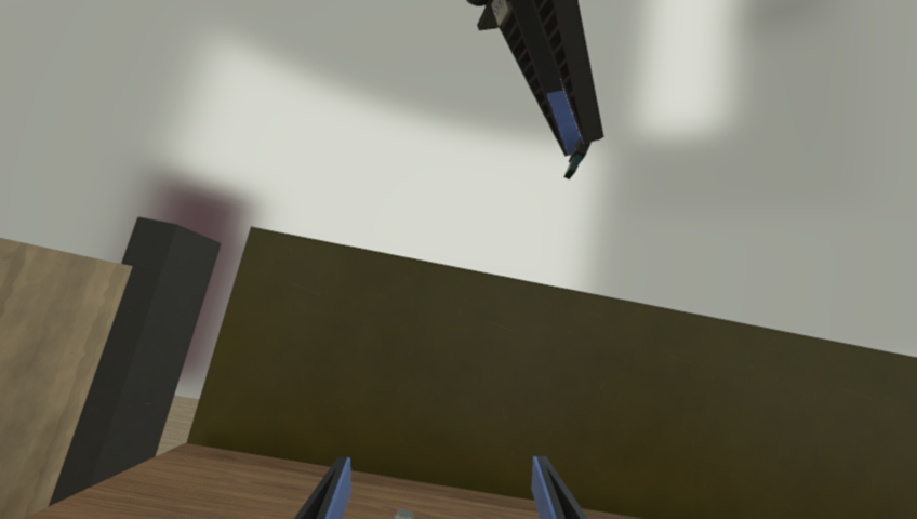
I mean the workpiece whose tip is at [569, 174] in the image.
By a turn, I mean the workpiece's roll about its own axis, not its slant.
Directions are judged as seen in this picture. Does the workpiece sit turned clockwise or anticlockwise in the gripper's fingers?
anticlockwise

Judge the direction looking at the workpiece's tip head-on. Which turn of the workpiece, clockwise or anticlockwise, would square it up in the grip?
clockwise

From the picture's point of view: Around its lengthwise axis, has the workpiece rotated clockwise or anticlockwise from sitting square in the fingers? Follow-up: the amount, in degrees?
14° anticlockwise
